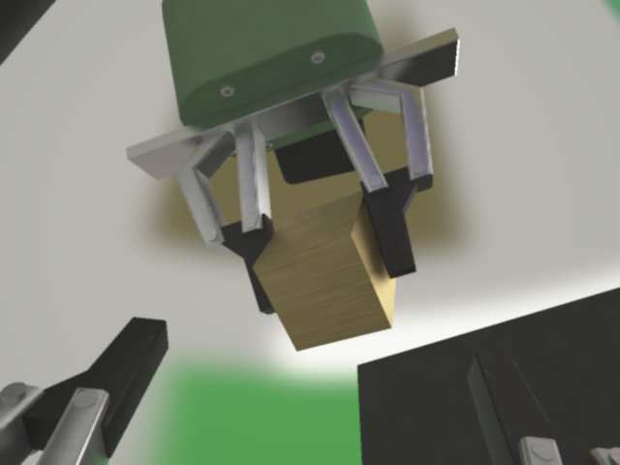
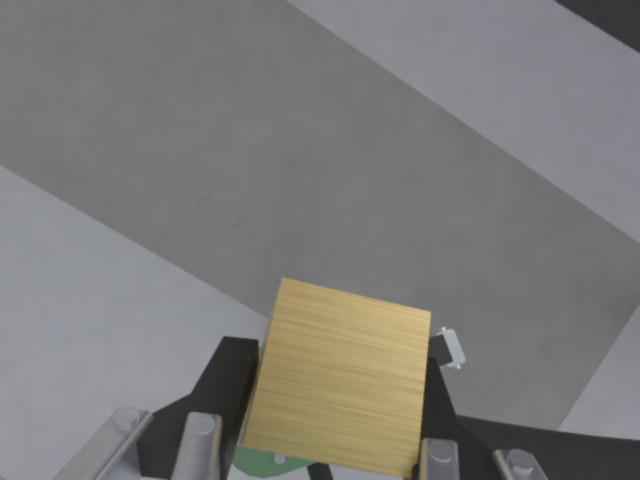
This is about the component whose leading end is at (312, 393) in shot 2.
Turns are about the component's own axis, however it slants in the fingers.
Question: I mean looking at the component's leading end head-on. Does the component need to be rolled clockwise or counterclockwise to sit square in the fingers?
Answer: Clockwise
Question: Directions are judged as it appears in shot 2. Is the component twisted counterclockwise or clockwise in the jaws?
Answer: Clockwise
